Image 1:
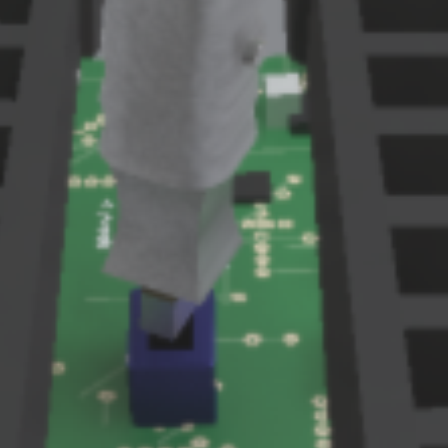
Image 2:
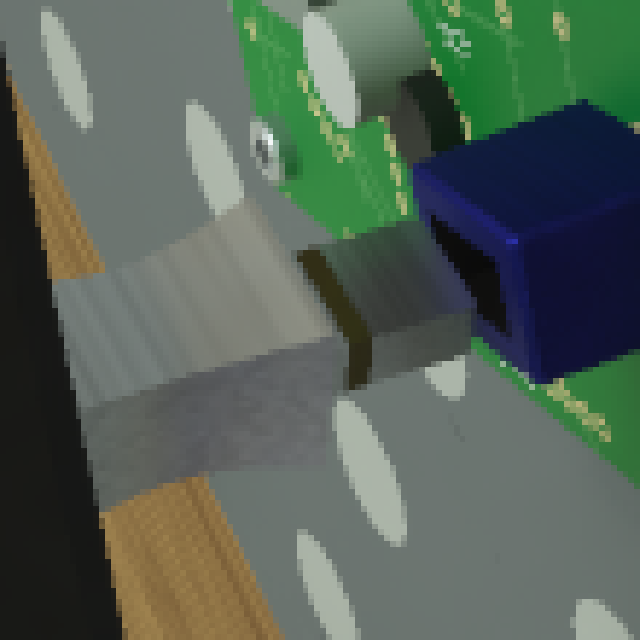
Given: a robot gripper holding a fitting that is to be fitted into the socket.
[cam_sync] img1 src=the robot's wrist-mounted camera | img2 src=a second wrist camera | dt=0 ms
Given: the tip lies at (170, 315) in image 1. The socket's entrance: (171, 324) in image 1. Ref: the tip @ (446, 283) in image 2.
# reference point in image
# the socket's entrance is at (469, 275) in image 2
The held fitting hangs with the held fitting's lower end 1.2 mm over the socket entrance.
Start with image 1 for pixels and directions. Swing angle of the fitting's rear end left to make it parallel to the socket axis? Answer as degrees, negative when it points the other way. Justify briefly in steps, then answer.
Tip at (170, 315)
30 mm back along its center line: (181, 78)
If it were straight, that would be at (158, 78)
The difference has a component of 22.9 px right
At about 10.88 px/mm, that's 22.9 / 10.88 = 2.1 mm
Its rear end leans asin(2.1 / 30) = 4° that way, so its tip points left
Answer: 4
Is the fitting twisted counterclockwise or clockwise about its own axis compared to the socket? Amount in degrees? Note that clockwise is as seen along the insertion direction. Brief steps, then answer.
Across its tip, its midline runs from (154, 310) to (187, 321)
Matched to the socket, that would run from (152, 314) to (188, 316)
So it's rolled about 24° clockwise
Answer: clockwise, 24 degrees
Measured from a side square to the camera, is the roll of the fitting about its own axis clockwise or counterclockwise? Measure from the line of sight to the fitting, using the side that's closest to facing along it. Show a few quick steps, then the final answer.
Across its tip, its midline runs from (154, 310) to (187, 321)
Square to the camera, that would run from (152, 314) to (188, 316)
So it's rolled about 23° clockwise
Answer: clockwise
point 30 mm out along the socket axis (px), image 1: (159, 89)
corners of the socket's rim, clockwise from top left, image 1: (149, 298), (194, 298), (193, 350), (147, 350)
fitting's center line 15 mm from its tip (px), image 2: (153, 373)
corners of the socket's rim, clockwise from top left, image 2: (428, 210), (497, 262), (511, 341), (443, 287)
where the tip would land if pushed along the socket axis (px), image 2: (469, 275)
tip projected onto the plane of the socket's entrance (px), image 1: (171, 323)
